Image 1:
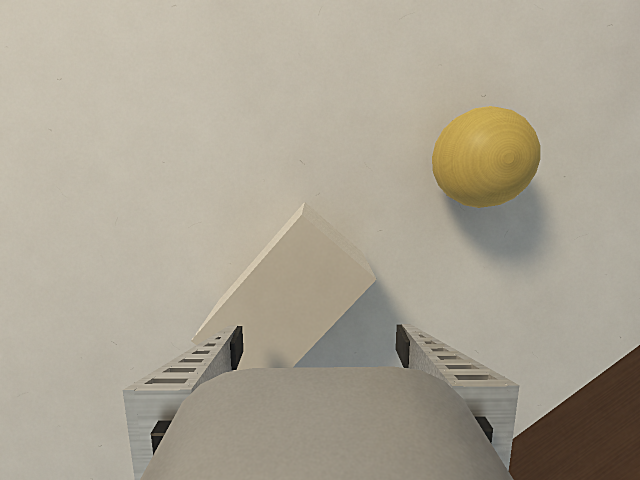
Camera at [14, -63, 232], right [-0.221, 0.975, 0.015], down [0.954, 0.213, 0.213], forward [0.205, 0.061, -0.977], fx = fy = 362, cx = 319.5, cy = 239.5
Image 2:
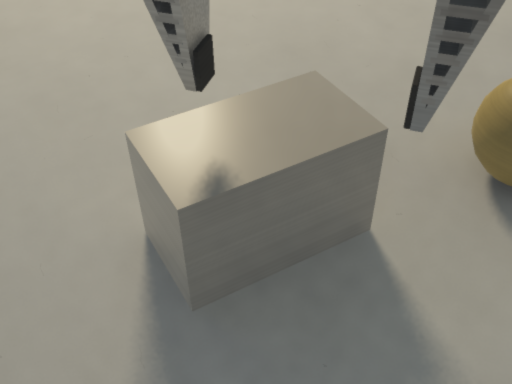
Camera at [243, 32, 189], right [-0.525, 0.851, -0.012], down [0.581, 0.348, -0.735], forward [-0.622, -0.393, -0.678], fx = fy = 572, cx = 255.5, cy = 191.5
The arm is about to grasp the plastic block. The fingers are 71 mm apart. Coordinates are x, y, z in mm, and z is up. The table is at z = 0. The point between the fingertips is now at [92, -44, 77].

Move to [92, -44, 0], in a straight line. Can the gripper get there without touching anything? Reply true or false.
false

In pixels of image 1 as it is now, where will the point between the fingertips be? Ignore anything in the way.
[318, 282]

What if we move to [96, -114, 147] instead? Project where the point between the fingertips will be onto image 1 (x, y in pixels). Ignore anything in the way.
[63, 424]

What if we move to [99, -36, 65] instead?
[331, 342]

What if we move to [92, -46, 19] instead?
[315, 292]

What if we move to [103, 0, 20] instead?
[381, 324]

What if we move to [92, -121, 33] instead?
[187, 273]

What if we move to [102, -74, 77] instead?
[250, 344]

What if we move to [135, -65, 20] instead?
[271, 348]

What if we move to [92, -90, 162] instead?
[125, 473]
